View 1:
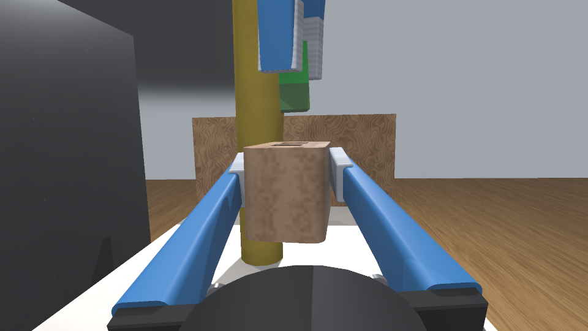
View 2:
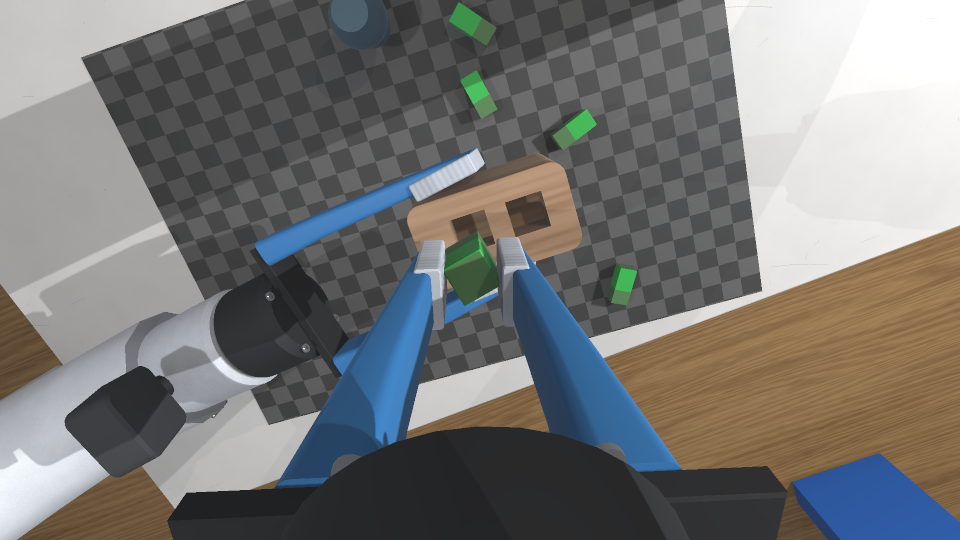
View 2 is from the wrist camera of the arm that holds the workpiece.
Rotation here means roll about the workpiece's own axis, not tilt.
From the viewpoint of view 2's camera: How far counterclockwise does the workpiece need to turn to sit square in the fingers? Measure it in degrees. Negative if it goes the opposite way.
-29
